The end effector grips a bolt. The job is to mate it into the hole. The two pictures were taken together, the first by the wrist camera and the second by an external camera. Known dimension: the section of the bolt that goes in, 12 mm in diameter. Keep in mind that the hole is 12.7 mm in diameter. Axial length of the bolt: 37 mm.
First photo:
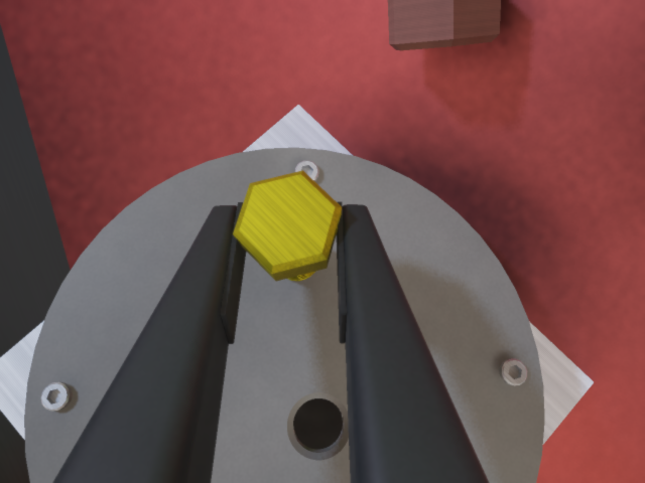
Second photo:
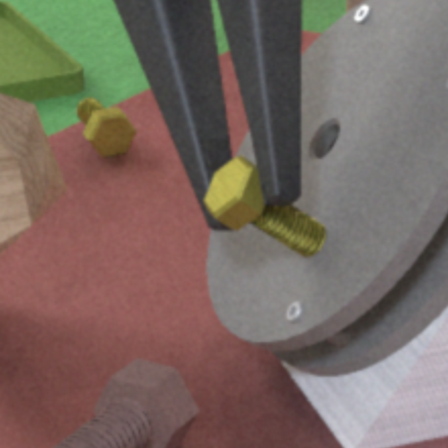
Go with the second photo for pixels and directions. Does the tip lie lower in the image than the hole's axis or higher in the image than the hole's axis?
Lower

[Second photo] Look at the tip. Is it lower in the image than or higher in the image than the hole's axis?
Lower

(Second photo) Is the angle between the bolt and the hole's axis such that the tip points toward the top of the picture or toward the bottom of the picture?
Down

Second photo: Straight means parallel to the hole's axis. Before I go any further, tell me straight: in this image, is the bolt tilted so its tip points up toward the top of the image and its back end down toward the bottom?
No

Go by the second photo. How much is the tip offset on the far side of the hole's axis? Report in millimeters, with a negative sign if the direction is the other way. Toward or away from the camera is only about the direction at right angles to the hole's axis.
-30.2

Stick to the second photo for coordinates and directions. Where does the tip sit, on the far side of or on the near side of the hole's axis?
Near side

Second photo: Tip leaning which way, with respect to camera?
Away from the camera.
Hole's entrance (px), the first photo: (318, 425)
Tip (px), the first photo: (297, 259)
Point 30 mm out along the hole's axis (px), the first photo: (324, 445)
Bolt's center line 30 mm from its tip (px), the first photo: (289, 228)
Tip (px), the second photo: (314, 241)
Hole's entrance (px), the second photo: (324, 139)
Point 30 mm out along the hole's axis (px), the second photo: (252, 94)
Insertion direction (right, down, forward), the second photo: [0.78, 0.48, 0.41]
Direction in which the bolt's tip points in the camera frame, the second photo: [0.75, 0.50, 0.44]
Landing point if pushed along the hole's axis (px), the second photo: (315, 242)
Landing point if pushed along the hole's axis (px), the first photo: (297, 259)
